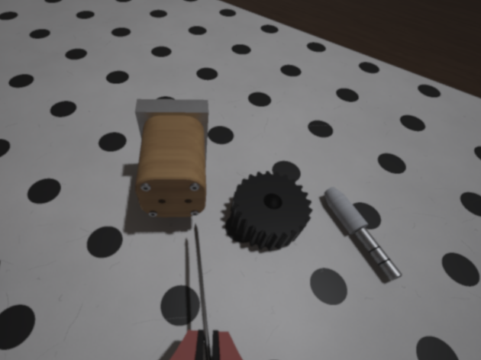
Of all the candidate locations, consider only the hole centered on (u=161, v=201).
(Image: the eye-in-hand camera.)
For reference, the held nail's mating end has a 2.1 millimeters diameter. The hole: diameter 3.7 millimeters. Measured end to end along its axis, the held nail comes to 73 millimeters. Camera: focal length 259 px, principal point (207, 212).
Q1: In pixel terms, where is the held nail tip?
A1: (195, 223)
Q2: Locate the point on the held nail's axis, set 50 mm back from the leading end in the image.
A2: (205, 326)
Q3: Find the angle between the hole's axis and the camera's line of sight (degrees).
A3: 56.9 deg
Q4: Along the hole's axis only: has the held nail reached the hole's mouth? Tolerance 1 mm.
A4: No
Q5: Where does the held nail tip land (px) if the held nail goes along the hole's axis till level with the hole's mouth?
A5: (195, 215)
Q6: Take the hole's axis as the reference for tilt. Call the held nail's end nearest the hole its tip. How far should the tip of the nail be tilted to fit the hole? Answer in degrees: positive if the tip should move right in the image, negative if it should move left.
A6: +3.5°
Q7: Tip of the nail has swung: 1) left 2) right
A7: 1
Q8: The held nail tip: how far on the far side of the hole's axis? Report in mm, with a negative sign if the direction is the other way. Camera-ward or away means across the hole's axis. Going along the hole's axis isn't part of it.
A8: 12.2
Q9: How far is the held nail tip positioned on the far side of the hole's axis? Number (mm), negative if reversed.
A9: 12.2
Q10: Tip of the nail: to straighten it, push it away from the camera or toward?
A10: Toward
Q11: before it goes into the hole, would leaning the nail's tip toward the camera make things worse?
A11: no
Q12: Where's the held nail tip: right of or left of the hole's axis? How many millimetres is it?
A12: Right, 16.6 mm
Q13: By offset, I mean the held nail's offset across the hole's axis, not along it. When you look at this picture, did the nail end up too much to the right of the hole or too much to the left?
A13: right
